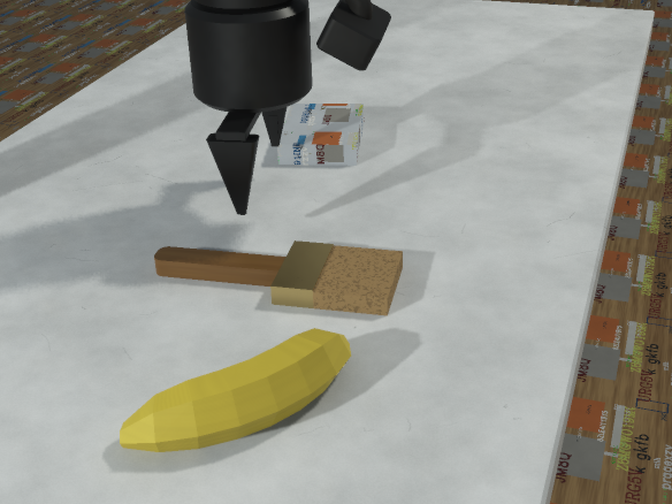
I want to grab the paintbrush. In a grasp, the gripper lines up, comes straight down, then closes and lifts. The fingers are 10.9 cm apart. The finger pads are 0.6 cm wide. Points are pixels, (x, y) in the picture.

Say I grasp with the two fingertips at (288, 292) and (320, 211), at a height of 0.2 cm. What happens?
A finger hits the paintbrush on the way in.
